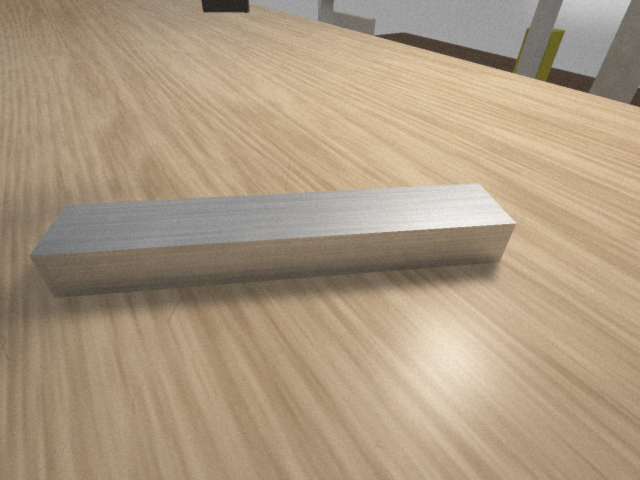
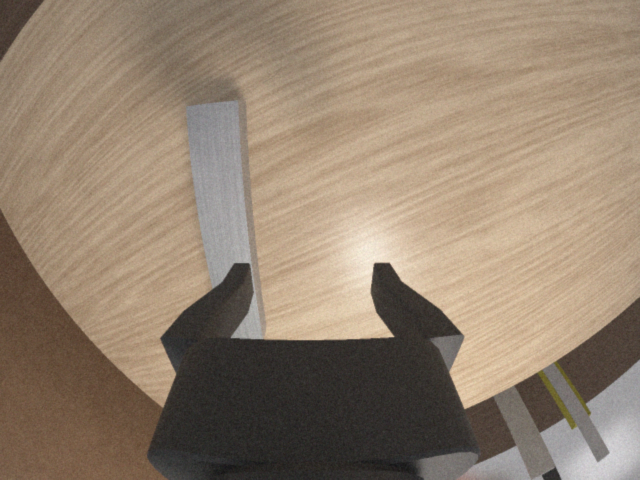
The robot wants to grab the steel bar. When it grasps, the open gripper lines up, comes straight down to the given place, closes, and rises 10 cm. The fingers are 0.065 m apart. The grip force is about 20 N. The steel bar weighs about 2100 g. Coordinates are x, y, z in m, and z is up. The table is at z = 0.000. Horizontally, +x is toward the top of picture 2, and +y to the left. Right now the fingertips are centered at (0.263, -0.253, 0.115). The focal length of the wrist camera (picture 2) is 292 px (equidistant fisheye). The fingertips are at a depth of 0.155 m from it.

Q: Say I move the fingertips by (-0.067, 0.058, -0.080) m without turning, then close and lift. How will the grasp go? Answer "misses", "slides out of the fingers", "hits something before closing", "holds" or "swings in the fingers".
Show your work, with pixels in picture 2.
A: Open fingertips: (214, 291) and (284, 293)
Their height above the table: 0.035 m
Way in: clear.
Between the pads: nothing. They close 0.007 m short of it.
Answer: misses

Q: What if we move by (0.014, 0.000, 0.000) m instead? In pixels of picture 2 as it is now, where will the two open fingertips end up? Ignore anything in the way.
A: (249, 255) and (374, 255)

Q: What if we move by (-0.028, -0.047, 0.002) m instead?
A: (338, 320) and (441, 314)
